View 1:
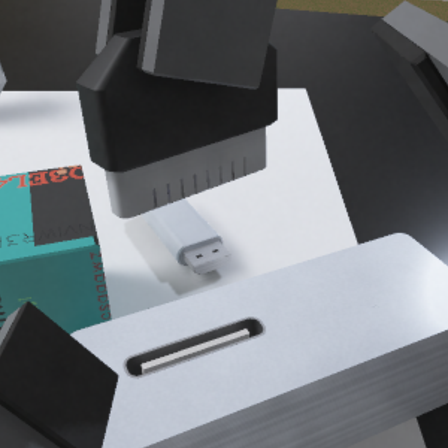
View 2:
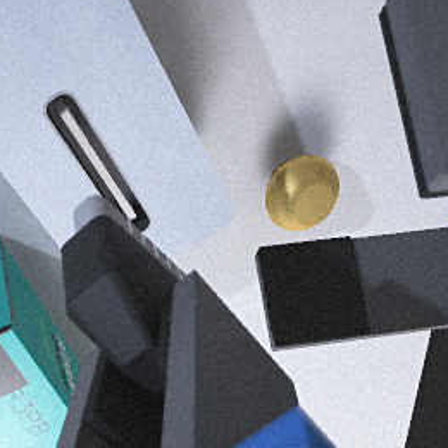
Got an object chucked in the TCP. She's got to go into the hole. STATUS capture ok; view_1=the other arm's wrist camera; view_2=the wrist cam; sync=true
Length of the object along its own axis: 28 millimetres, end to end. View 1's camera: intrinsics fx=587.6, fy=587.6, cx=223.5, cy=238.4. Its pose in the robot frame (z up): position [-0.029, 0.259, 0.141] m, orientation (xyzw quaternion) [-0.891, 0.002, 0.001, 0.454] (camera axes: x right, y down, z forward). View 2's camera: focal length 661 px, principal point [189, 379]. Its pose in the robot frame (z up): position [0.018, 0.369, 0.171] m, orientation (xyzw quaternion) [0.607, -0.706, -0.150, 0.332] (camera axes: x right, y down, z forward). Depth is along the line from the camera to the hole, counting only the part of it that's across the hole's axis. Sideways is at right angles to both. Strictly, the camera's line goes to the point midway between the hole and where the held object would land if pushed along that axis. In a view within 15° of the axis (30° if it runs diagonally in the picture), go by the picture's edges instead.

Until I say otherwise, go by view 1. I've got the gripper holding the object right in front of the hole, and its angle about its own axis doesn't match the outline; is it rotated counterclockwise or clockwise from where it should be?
It's rotated 12° counterclockwise from where it should be.
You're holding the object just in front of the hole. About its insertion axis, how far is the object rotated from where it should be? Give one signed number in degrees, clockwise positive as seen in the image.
-12°
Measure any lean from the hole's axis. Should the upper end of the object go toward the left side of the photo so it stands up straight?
No
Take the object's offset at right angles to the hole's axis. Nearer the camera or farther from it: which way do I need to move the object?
Farther from it.
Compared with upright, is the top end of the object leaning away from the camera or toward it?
away
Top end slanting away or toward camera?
away
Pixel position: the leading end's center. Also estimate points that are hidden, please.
[194, 187]
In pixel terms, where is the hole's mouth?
[196, 345]
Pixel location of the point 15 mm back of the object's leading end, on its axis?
[187, 107]
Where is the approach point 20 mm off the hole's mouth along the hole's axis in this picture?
[194, 277]
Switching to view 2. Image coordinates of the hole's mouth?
[101, 170]
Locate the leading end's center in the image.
[157, 271]
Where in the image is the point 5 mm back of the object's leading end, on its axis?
[163, 290]
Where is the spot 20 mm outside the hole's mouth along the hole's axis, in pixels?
[123, 214]
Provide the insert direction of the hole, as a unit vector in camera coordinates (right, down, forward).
[-0.29, -0.62, 0.73]
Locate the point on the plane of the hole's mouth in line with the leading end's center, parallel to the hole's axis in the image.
[104, 166]
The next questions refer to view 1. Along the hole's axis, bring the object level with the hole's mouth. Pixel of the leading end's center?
[200, 347]
